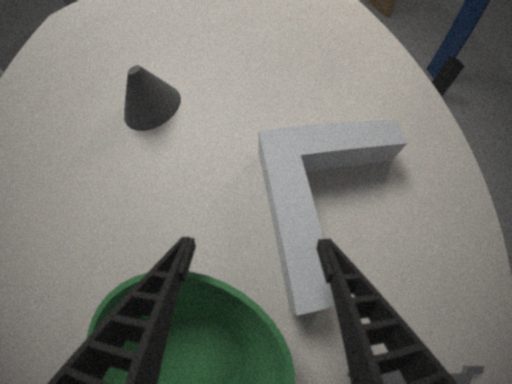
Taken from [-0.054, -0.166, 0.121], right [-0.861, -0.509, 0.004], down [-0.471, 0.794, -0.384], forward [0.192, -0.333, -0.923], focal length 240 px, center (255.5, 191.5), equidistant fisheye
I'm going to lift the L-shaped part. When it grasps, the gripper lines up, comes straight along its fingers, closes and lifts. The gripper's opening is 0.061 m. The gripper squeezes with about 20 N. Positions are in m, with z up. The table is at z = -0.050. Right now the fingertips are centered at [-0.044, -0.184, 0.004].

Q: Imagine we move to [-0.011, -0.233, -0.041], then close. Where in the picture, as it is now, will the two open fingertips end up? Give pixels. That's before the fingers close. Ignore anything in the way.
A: [211, 175] and [292, 176]

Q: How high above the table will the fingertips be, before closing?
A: 0.009 m

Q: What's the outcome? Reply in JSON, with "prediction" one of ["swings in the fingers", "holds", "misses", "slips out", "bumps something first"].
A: {"prediction": "bumps something first"}

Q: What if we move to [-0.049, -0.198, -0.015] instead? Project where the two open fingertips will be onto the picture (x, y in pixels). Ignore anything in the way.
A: [223, 232] and [326, 232]

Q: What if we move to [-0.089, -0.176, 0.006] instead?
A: [264, 302] and [382, 294]
